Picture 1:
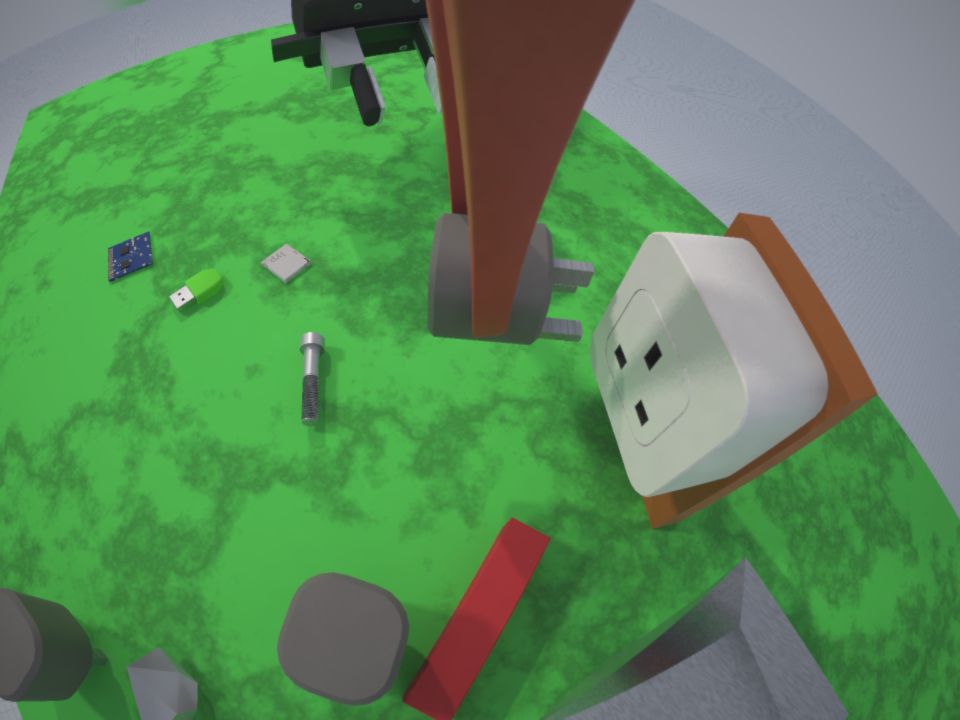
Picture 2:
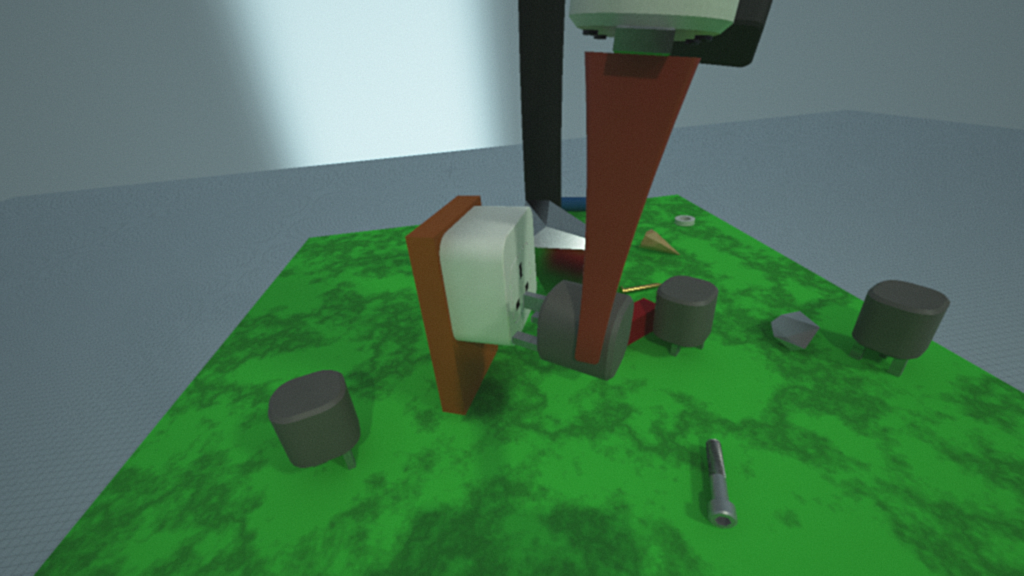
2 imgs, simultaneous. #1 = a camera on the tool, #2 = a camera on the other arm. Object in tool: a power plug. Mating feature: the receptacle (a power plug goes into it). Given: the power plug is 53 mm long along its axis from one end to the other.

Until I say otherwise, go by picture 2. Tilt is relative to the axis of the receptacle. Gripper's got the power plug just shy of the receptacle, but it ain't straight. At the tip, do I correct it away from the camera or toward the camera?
Toward
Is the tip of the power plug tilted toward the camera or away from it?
away
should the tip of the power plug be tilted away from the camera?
no
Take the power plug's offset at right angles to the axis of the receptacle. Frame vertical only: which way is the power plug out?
Toward the bottom
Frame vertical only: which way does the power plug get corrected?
Toward the top
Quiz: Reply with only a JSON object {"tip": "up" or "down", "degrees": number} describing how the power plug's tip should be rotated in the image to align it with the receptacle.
{"tip": "down", "degrees": 10}
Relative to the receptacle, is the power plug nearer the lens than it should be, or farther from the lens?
Nearer
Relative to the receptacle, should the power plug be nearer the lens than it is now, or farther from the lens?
Farther
